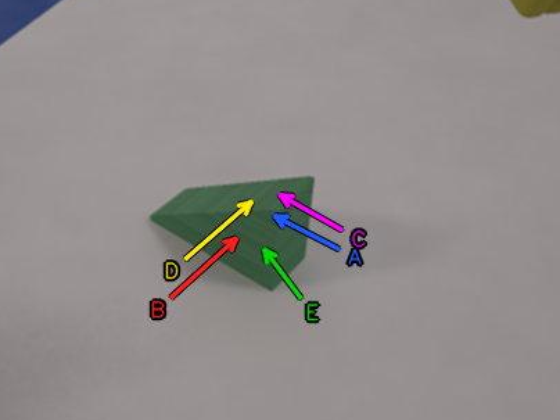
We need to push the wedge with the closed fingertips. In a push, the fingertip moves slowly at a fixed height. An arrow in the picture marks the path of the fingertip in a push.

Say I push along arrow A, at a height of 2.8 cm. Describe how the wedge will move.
It slides along with almost no turn.
